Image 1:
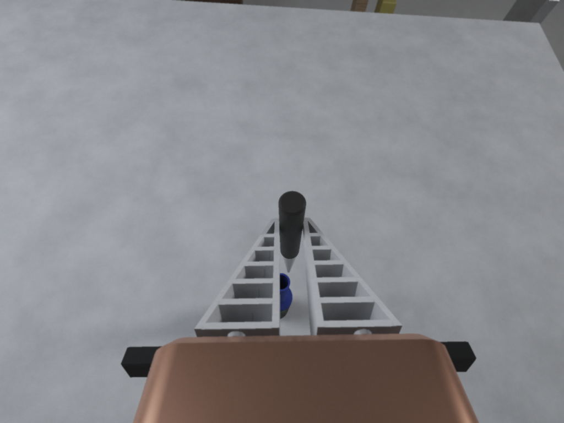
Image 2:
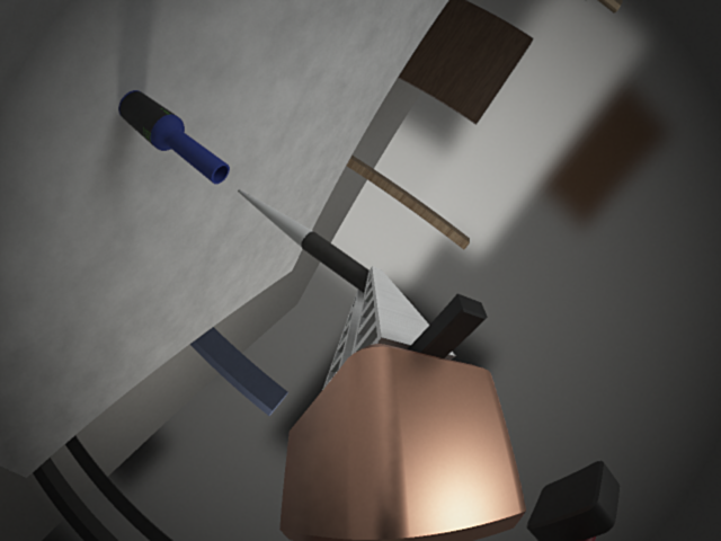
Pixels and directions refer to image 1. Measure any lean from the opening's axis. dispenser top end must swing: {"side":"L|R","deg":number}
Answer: {"side":"R","deg":3}
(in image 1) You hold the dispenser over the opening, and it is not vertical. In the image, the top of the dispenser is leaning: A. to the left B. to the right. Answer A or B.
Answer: A
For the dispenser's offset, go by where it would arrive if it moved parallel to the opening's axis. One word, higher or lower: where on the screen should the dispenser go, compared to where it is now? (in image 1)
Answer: lower
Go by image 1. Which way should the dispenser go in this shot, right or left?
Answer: It should go left.
